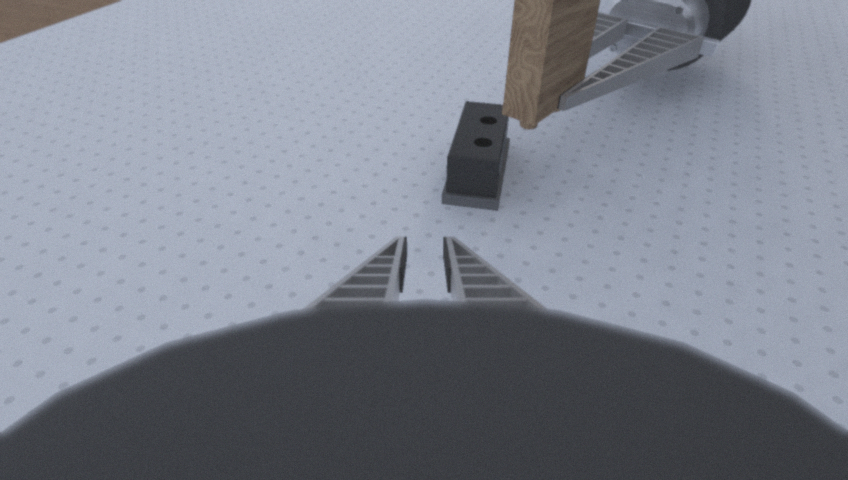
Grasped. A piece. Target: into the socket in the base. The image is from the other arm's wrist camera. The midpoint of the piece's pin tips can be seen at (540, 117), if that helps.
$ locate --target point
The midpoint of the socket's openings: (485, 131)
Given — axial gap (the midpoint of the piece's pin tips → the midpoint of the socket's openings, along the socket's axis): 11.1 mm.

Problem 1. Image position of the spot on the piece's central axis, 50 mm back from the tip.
(557, 15)
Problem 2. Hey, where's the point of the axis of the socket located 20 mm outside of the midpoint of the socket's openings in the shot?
(488, 95)
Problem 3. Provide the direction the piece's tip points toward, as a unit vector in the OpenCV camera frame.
[-0.01, 0.77, 0.64]
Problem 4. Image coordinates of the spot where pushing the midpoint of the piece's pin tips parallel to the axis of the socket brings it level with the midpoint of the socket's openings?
(537, 136)
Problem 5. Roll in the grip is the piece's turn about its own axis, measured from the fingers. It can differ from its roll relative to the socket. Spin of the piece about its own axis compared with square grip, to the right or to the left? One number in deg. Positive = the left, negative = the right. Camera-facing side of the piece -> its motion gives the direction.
0
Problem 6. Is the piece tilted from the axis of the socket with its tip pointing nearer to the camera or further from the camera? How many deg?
0 degrees
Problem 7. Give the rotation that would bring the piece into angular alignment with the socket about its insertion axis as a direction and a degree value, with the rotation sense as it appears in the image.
anticlockwise 28 deg
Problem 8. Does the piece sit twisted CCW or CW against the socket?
It sits twisted 28° CW.
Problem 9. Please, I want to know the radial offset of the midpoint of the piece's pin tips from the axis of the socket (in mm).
27.2 mm
